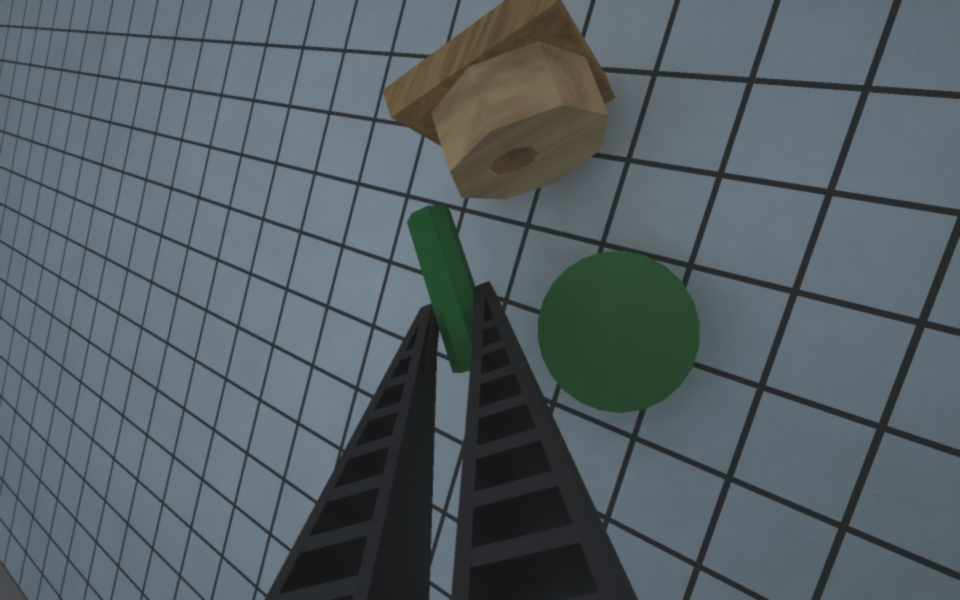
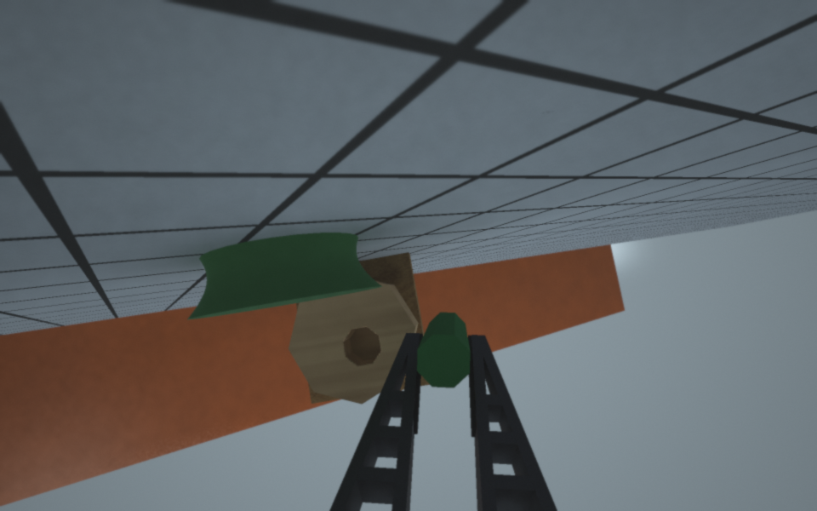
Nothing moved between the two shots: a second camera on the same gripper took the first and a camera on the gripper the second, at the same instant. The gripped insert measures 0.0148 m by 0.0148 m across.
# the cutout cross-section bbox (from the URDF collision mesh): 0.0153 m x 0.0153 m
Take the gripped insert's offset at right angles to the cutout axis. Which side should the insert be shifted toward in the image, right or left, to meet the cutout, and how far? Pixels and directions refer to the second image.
Left, 36 mm
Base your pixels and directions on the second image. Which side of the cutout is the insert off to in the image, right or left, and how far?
Right, 36 mm
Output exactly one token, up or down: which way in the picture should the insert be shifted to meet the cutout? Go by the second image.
down
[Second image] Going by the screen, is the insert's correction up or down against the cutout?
The correction is down on the screen.
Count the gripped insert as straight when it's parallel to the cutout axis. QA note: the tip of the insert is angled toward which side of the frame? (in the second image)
Right
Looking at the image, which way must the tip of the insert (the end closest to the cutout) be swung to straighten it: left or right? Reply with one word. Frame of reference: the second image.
left
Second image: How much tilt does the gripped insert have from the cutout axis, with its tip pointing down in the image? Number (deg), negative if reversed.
-3
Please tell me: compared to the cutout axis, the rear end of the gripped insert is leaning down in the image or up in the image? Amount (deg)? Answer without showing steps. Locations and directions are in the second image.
Down, 3 degrees
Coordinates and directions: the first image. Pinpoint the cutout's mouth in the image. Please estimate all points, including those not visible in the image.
(514, 161)
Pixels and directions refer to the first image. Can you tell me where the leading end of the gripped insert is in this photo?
(428, 216)
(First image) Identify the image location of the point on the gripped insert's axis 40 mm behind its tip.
(461, 320)
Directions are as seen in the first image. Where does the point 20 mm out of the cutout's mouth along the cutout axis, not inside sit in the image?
(533, 217)
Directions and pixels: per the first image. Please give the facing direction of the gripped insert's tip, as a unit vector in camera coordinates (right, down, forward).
[-0.30, -0.92, 0.26]
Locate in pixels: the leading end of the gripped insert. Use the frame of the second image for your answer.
(447, 330)
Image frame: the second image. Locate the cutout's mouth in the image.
(361, 346)
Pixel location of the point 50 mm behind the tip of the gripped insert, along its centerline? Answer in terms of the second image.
(444, 356)
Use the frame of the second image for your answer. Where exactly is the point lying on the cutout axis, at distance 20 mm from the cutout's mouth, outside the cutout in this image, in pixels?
(351, 353)
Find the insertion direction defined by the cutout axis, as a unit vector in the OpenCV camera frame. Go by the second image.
[0.08, 0.07, 0.99]
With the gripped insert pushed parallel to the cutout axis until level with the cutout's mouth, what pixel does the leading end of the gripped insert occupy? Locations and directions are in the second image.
(447, 329)
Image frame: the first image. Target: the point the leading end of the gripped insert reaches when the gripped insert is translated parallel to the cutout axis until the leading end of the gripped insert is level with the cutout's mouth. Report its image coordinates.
(427, 211)
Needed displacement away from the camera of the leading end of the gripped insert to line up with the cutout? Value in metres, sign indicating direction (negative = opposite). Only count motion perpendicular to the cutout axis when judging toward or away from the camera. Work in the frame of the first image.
-0.015
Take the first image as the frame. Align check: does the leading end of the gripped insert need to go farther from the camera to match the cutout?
No
